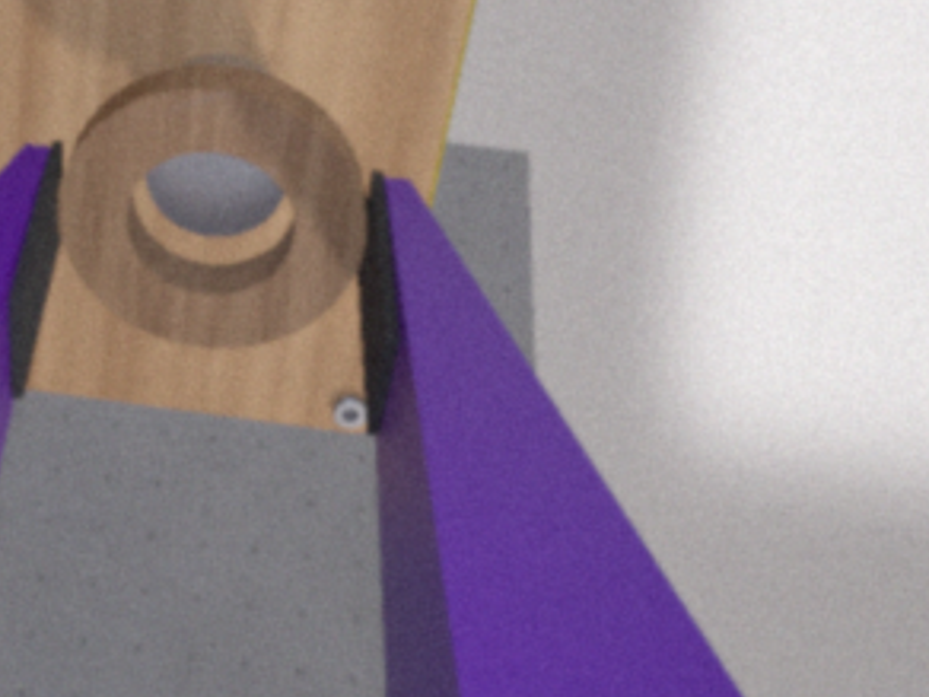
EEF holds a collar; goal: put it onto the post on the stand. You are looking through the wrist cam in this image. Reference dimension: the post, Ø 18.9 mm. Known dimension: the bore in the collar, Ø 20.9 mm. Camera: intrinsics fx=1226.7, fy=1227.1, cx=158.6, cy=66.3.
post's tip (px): (216, 176)
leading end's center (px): (214, 196)
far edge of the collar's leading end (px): (203, 315)
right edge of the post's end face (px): (287, 183)
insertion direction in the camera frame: [0.09, -0.40, 0.91]
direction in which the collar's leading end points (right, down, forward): [0.12, -0.44, 0.89]
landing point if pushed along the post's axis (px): (216, 174)
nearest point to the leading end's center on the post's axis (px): (214, 198)
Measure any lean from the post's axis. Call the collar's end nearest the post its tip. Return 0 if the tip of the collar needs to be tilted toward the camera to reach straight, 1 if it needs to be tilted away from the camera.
1
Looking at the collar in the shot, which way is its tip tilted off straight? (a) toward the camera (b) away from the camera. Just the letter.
a
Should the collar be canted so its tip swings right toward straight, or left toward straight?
Left
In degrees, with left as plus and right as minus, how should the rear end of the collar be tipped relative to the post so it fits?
-2°
